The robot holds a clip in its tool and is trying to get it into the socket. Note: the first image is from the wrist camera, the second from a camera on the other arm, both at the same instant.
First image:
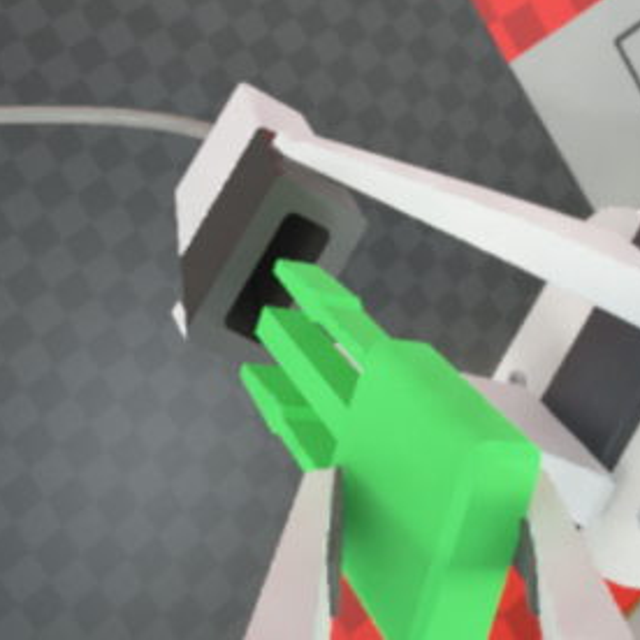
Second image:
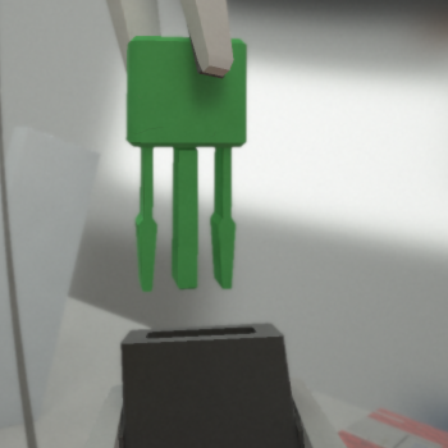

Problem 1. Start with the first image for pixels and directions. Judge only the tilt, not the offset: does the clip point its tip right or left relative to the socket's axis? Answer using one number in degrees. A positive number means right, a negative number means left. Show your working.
Tip at (279, 320)
30 mm back along its center line: (391, 456)
If it were straight, that would be at (318, 457)
The difference has a component of 70.8 px right
At about 9.46 px/mm, that's 70.8 / 9.46 = 7.5 mm
Its back end leans asin(7.5 / 30) = 14° that way, so its tip points left
So: -14
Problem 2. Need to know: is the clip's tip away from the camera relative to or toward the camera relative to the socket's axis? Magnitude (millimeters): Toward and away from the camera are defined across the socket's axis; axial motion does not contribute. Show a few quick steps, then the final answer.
The first image: tip at (279, 320), socket at (277, 278)
The second image: tip at (184, 284), socket at (200, 332)
Let g be the gap along the axis, d the offset away from the first image's camera, and s the offset to the right in the first image
s ≈ -1.3 mm
In the first image it looks 5.2 mm out along the axis: 0.43 g + 0.9 d + 0.01 s = 5.2
In the second image it looks 8.2 mm out along the axis: 0.99 g - 0.1 d - 0.1 s = 8.2
Solving: g = 8.3 mm, d = 1.8 mm
So: Away, 1.8 mm
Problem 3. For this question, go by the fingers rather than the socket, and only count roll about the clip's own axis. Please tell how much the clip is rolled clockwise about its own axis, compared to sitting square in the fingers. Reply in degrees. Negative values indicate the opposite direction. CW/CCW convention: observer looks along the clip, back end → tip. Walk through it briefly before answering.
Across its tip, its midline runs from (260, 377) to (298, 262)
Square in the fingers, that would run from (285, 374) to (274, 265)
So it's rolled about 26° clockwise
So: 26
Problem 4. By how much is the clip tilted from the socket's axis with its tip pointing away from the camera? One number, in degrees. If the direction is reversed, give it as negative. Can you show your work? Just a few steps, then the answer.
Tip at (279, 320)
30 mm back along its center line: (391, 456)
If it were straight, that would be at (318, 457)
The difference has a component of 32.8 px away from the camera
At about 8.69 px/mm, that's 32.8 / 8.69 = 3.8 mm
Its back end leans asin(3.8 / 30) = 7° that way, so its tip points toward the camera
So: -7
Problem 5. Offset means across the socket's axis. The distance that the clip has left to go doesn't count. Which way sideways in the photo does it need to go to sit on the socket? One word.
right
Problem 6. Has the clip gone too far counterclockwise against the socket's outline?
Yes
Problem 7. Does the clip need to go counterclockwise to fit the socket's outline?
No
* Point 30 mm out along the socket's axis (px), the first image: (312, 392)
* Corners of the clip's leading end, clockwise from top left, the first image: (278, 259), (318, 265), (281, 379), (239, 376)
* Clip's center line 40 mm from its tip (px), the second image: (185, 71)
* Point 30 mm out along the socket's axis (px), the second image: (185, 167)
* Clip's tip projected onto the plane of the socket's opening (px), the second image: (188, 333)
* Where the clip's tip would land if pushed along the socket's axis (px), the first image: (272, 293)
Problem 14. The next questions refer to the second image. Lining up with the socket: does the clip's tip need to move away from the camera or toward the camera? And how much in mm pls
Away, 0.4 mm
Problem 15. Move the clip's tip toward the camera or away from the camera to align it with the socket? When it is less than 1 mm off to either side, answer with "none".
none
